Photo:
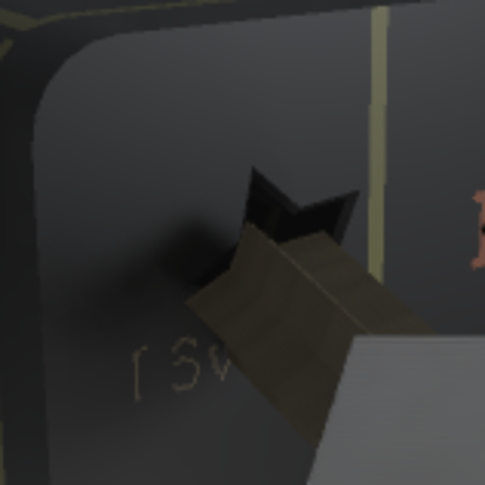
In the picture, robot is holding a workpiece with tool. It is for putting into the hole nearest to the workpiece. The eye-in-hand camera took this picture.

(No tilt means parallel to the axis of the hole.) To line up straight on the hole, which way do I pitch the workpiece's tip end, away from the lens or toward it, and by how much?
Away from the lens, 8°
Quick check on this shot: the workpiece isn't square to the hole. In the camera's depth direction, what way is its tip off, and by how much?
Toward the camera, 8°
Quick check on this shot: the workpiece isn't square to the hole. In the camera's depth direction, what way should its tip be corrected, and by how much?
Away from the camera, 8°
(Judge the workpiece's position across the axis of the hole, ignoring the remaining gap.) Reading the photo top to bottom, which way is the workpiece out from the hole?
Toward the bottom
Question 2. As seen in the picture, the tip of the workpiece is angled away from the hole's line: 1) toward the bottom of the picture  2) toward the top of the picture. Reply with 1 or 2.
2
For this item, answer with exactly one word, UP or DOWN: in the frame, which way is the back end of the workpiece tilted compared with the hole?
DOWN
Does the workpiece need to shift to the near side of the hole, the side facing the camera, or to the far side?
far
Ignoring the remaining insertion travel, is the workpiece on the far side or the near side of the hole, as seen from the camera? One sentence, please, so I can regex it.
It is on the near side.
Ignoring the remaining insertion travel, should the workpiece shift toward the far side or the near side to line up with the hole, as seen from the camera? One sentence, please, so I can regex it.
It should shift toward the far side.
